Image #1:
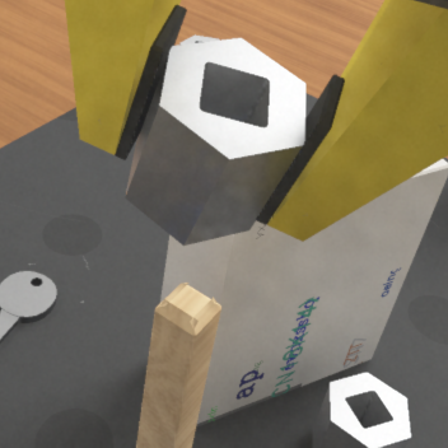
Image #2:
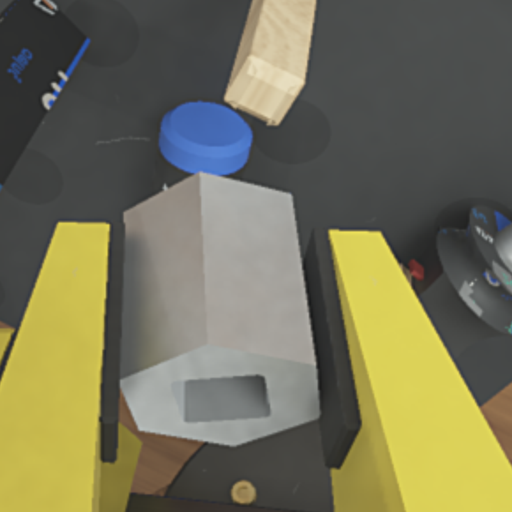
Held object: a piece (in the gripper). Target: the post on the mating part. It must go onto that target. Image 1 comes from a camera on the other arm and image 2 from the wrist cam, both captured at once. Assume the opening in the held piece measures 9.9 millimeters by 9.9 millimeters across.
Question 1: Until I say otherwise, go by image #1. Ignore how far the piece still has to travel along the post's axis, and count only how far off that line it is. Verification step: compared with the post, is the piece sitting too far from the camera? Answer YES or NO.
NO
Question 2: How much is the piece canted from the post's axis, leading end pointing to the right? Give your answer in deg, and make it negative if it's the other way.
-10.8
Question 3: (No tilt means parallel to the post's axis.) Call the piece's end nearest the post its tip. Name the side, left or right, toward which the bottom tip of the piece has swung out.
left
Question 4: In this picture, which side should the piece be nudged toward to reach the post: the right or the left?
It should be nudged toward the right.
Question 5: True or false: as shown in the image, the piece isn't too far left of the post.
False
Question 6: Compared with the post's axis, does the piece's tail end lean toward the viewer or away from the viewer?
Toward
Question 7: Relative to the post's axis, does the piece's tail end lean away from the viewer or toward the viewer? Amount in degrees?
13.1° toward
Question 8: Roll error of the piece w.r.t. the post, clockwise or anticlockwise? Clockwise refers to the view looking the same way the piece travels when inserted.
Anticlockwise
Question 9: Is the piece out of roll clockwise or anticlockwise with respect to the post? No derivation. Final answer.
Anticlockwise
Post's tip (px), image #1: (189, 301)
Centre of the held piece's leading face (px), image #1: (191, 185)
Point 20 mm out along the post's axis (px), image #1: (203, 222)
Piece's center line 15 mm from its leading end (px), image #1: (219, 128)
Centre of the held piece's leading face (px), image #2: (212, 230)
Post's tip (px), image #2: (262, 97)
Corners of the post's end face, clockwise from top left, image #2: (250, 67), (297, 89), (273, 127), (228, 105)
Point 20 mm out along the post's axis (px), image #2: (245, 175)
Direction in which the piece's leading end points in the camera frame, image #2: [0.02, -0.71, 0.70]
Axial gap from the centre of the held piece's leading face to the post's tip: 29.2 mm
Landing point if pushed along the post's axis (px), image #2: (242, 108)
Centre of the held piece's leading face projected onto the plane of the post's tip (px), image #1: (172, 306)
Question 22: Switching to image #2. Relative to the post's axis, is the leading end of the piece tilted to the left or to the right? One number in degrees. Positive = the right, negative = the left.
-13.5
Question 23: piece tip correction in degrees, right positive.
13.5
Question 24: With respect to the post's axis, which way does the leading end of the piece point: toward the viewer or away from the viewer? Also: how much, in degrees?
10.4° toward
